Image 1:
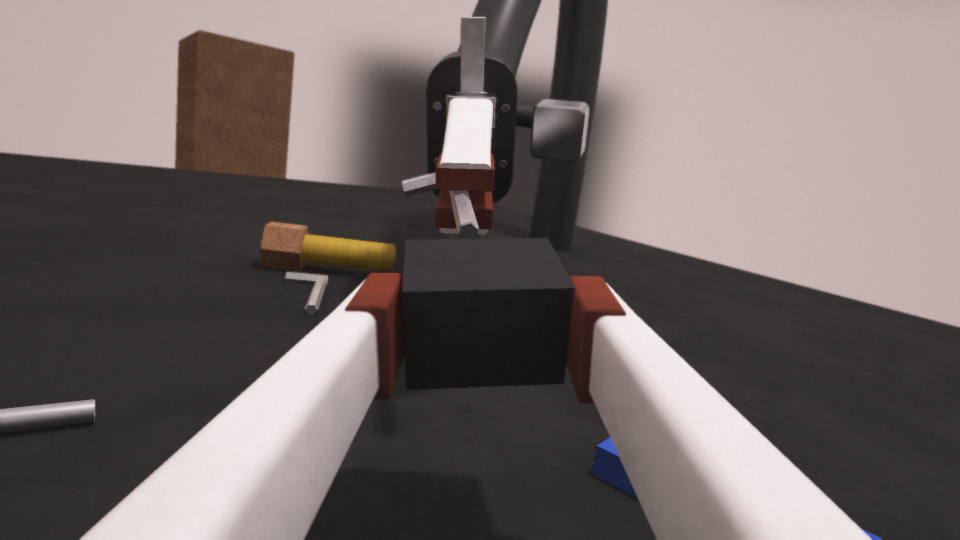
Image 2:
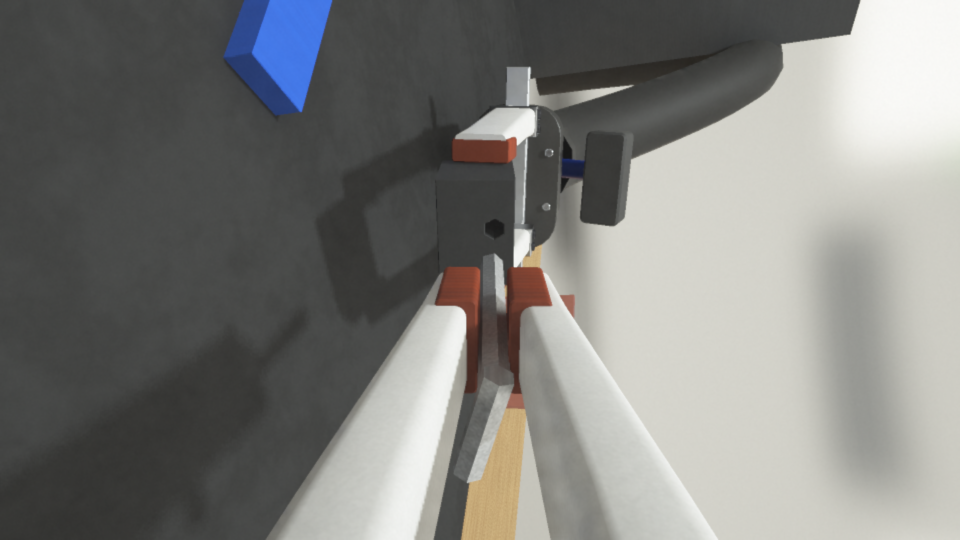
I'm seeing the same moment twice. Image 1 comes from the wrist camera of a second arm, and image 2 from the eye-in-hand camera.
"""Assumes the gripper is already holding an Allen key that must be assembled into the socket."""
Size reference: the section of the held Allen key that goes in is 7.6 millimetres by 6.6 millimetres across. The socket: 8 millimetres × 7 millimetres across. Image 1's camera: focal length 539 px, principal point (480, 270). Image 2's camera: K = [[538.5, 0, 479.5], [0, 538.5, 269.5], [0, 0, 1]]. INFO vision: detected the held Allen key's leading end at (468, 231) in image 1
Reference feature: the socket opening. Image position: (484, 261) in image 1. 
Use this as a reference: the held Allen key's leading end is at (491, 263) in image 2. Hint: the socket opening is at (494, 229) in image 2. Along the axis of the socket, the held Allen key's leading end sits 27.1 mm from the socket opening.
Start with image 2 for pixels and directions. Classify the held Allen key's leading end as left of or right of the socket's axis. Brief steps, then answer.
Tip at (491, 263), socket at (494, 229)
Gap along the axis ≈ 27.1 mm
Pushed straight in, it lands at (491, 235)
Its miss has a component of 3.0 px left
Scale that way ≈ 2.65 px/mm
Offset = 3.0 / 2.65 = 1.1 mm
Answer: left
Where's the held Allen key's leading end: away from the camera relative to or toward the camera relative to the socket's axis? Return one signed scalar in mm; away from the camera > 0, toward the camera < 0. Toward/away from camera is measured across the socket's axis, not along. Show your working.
Image 2: tip at (491, 263), socket at (494, 229)
Image 1: tip at (468, 231), socket at (484, 261)
Let g be the gap along the axis, d the offset away from image 2's camera, and s the offset to the right in image 2
s ≈ -1.1 mm
In image 2 it looks 11.2 mm out along the axis: 0.33 g + 0.95 d + 0.01 s = 11.2
In image 1 it looks 11.4 mm out along the axis: 0.43 g + 0.24 d + 0.87 s = 11.4
Solving: g = 27.5 mm, d = 2.3 mm
Answer: 2.3
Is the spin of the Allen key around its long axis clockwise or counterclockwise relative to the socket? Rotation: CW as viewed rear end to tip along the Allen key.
clockwise
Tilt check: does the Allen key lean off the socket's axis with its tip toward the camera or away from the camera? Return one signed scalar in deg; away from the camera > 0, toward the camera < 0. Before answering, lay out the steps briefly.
If it were straight, the Allen key would be seen about 23° from end-on
It's seen about 24° from end-on
Its rear end leans 24 - 23 = 1° away from the camera, so its tip points toward the camera
Answer: -1
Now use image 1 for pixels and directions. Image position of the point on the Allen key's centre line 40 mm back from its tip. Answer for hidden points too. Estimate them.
(459, 195)
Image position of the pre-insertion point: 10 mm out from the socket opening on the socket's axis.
(480, 248)
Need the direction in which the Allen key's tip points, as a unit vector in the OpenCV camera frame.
[0.11, 0.44, -0.89]
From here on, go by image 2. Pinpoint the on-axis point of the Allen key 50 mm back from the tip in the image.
(493, 343)
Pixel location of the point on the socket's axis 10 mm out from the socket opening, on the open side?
(494, 238)
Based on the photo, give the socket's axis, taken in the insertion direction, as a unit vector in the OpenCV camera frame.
[0.02, -0.40, 0.92]
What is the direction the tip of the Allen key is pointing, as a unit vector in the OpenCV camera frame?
[0.01, -0.41, 0.91]
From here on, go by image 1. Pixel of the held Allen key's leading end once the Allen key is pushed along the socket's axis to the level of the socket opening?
(475, 264)
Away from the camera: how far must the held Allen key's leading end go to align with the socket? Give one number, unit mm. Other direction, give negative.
-0.5
